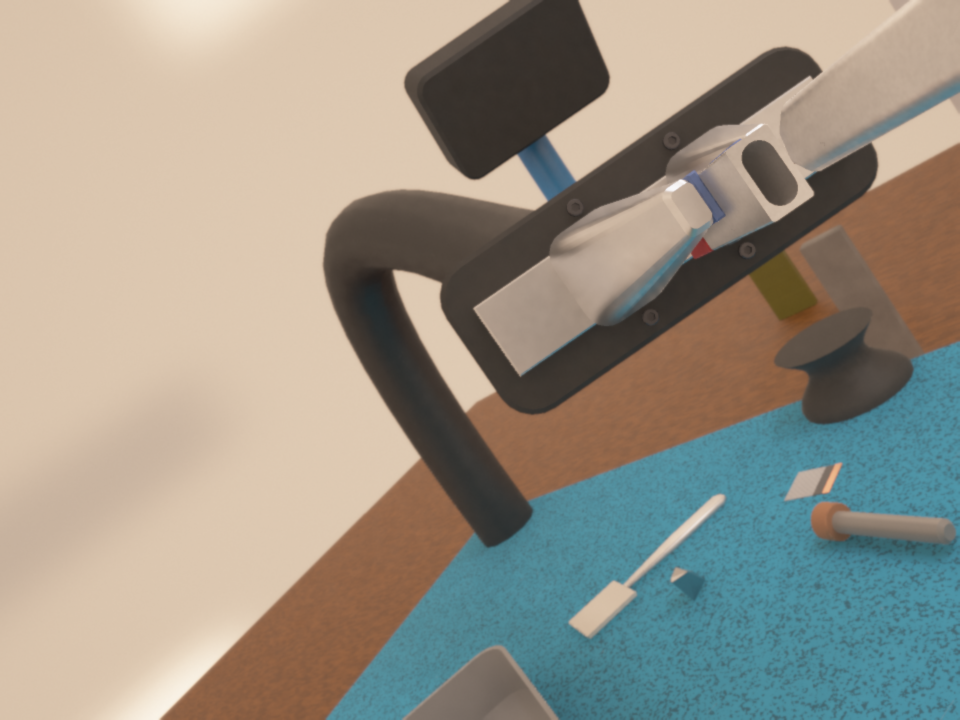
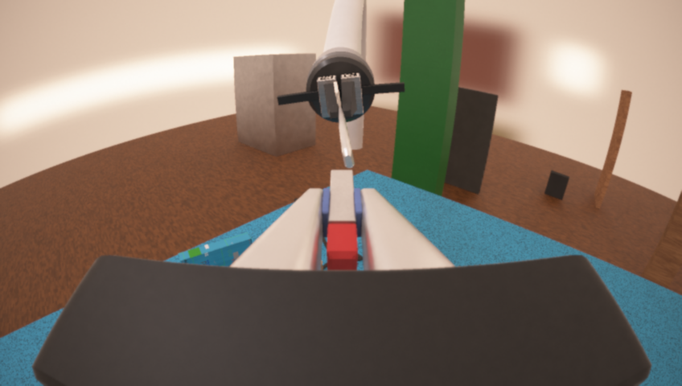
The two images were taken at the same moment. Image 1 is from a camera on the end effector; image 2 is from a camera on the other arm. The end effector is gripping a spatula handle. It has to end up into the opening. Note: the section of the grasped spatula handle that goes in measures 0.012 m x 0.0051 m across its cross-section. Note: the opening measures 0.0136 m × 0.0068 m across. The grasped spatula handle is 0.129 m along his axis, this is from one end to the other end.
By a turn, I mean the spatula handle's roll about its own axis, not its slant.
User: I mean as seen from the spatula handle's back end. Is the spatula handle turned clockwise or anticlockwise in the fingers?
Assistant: Clockwise

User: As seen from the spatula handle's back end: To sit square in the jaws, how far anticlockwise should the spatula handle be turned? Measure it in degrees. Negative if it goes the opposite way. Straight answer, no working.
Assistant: 5
